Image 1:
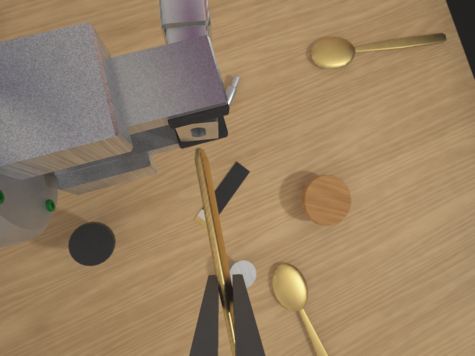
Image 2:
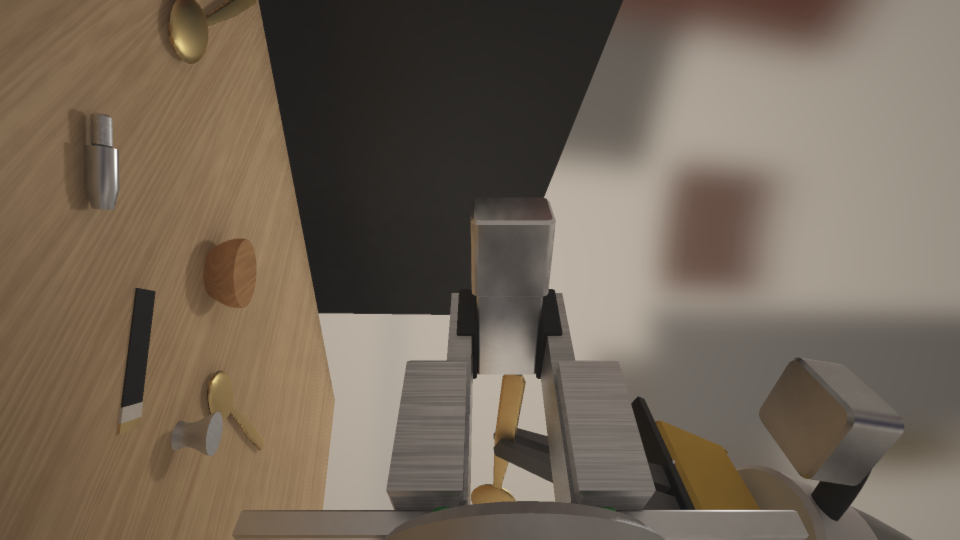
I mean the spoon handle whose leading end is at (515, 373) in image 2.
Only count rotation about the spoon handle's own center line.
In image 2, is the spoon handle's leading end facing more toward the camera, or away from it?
Toward
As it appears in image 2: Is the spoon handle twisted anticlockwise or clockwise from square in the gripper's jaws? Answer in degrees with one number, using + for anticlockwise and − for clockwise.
-16
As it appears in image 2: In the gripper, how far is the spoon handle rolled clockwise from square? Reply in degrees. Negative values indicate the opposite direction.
16
